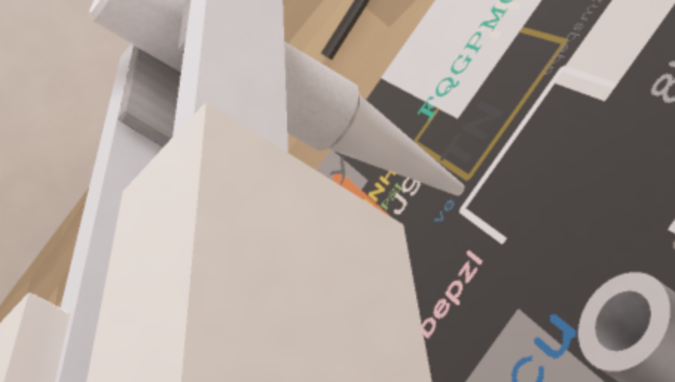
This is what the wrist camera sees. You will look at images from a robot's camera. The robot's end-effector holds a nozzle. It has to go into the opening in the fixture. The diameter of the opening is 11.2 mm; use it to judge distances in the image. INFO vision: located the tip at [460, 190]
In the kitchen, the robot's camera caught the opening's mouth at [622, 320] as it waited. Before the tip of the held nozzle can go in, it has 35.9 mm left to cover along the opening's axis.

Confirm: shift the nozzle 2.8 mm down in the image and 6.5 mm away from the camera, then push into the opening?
No. That move goes the wrong way. Swing the nozzle's rear end 4° up in the image and 2° toward the camera, pivoting on its tip. Shift the nozzle 2.8 mm down in the image and 6.5 mm toward the camera. Then slide it straight in.
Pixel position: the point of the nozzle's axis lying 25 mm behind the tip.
[340, 119]
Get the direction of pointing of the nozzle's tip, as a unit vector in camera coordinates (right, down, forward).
[0.85, 0.49, 0.19]
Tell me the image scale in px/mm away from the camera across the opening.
4.5
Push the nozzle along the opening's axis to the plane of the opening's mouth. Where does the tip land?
[608, 291]
